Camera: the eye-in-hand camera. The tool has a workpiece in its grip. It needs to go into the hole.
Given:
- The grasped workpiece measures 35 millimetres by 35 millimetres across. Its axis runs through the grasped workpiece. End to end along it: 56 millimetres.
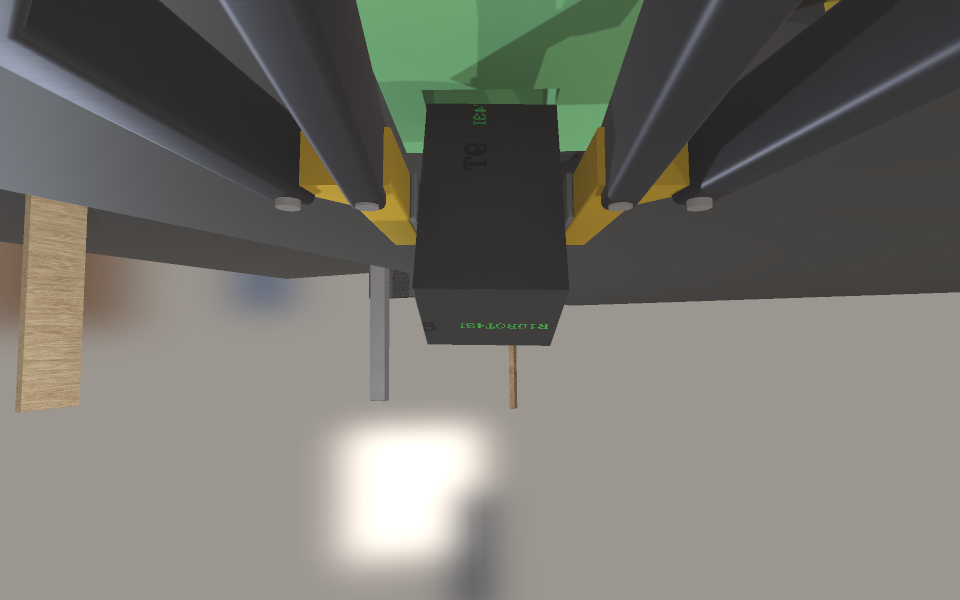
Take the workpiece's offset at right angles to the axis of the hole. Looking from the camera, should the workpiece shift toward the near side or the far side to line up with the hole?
Far side
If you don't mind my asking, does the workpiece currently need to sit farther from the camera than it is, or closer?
farther
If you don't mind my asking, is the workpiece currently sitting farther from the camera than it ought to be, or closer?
closer
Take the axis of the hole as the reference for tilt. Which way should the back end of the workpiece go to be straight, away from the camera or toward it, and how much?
Away from the camera, 21.6 degrees.
